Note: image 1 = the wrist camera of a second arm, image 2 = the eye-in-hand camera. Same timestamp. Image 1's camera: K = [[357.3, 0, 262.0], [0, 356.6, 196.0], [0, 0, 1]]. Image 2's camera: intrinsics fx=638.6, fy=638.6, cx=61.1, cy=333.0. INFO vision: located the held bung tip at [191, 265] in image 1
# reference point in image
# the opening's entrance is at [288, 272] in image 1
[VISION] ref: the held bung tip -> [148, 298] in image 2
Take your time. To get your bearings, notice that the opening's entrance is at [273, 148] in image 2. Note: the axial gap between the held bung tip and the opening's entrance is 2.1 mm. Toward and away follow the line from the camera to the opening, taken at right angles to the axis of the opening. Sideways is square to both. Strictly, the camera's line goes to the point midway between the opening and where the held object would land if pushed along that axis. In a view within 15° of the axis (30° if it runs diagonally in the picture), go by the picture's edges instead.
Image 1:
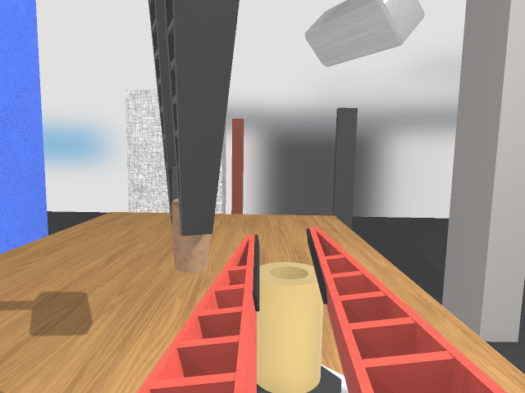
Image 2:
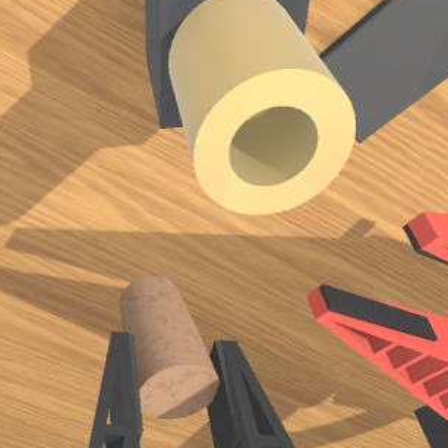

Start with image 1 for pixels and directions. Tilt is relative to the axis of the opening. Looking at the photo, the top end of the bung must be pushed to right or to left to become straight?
left

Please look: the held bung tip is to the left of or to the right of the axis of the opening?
Left

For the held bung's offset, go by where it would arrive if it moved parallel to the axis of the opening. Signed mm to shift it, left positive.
-39.9 mm

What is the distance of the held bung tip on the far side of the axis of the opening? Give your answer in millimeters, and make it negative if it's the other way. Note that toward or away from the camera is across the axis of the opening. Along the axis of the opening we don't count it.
2.5

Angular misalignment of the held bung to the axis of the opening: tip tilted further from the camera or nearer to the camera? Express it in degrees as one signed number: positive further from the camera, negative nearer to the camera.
7

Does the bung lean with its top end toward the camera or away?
toward
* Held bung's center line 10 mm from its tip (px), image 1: [191, 242]
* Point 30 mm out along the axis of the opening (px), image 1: [290, 200]
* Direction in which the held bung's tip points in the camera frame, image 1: [-0.07, 0.97, 0.24]
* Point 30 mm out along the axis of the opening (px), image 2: [317, 245]
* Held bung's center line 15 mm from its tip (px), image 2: [164, 347]
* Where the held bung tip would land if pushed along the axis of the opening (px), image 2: [147, 292]
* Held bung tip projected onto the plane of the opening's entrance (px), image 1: [191, 270]
